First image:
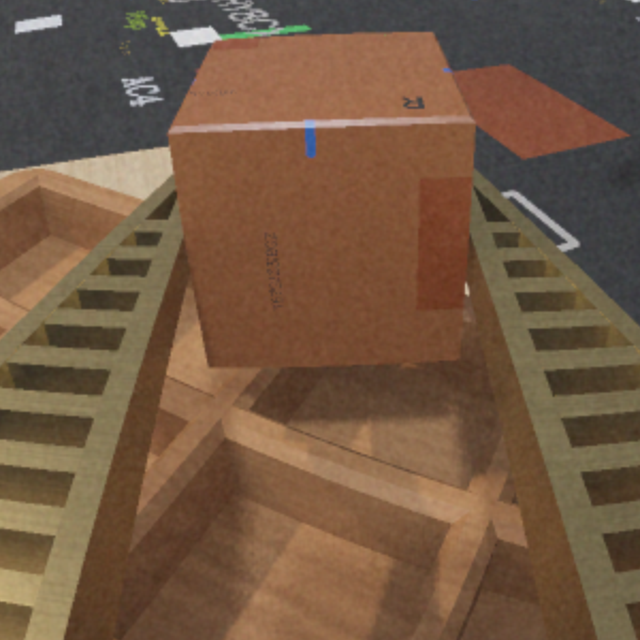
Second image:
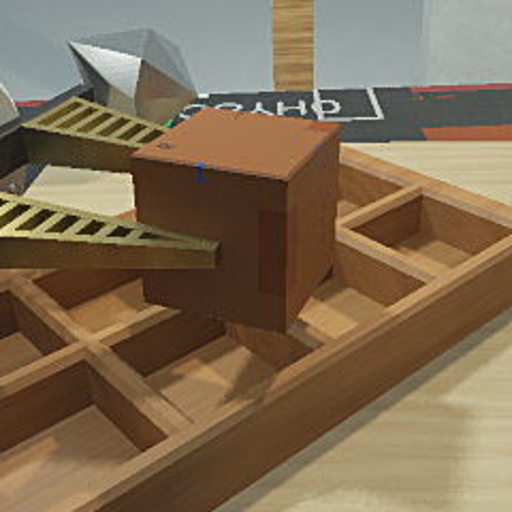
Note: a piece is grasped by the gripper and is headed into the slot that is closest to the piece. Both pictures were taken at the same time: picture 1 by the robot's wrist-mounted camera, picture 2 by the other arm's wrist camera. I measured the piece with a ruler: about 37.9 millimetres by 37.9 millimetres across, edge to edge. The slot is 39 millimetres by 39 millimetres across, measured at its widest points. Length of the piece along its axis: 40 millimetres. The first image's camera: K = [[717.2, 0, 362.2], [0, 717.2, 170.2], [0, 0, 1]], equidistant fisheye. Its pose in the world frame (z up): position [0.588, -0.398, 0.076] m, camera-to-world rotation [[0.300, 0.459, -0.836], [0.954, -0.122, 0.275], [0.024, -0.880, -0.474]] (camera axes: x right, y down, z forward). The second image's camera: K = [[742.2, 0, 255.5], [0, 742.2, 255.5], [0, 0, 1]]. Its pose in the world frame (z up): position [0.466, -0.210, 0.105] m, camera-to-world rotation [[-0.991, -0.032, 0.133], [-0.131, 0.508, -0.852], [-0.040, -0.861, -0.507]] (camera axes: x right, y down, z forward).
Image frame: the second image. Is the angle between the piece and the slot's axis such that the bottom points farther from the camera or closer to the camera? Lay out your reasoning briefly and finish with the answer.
Bottom at (243, 282)
30 mm back along its center line: (241, 176)
If it were straight, that would be at (237, 178)
The difference has a component of 1.5 px farther from the camera
At about 1.71 px/mm, that's 1.5 / 1.71 = 0.9 mm
Its top leans asin(0.9 / 30) = 2° that way, so its bottom points closer to the camera
Answer: closer
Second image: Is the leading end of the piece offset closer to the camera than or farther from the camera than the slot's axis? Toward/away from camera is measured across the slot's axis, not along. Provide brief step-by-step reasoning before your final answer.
The second image: bottom at (243, 282), slot at (209, 342)
The first image: bottom at (332, 293), slot at (399, 366)
Let g be the gap along the axis, d the offset away from the second image's camera, and s the offset to the right in the second image
s ≈ 9.9 mm
In the second image it looks 14.8 mm out along the axis: 0.8 g + 0.6 d - 0.02 s = 14.8
In the first image it looks 11.6 mm out along the axis: 0.72 g - 0.39 d + 0.57 s = 11.6
Solving: g = 12.7 mm, d = 8.1 mm
Answer: farther
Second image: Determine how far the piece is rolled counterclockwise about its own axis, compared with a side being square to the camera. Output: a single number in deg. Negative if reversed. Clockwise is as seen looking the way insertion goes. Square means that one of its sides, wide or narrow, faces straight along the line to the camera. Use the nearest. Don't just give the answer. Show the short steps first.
Across its bottom, its midline runs from (181, 269) to (309, 296)
Square to the camera, that would run from (173, 284) to (313, 281)
So it's rolled about 24° clockwise
Answer: -24
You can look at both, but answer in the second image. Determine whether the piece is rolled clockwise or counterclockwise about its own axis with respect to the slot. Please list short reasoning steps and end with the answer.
Across its bottom, its midline runs from (181, 269) to (309, 296)
Matched to the slot, that would run from (201, 257) to (290, 311)
So it's rolled about 27° counterclockwise
Answer: counterclockwise
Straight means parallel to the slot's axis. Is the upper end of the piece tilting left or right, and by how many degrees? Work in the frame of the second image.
Right, 2 degrees
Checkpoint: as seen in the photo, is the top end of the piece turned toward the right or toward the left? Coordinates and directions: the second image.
right
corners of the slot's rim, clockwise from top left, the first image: (347, 278), (531, 330), (469, 481), (247, 401)
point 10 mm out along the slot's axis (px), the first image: (402, 324)
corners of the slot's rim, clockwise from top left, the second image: (107, 341), (222, 285), (315, 344), (194, 415)
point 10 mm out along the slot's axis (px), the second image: (207, 311)
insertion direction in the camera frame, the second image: [0.04, 0.86, 0.51]
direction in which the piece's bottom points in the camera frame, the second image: [0.01, 0.88, 0.48]
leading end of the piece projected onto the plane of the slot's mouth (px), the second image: (245, 321)
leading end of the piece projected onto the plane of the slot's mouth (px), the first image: (332, 347)
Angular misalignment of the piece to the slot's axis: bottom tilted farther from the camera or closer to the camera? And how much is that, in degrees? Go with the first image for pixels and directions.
1° closer
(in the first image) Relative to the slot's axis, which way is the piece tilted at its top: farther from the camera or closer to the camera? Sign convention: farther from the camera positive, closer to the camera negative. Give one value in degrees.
+1
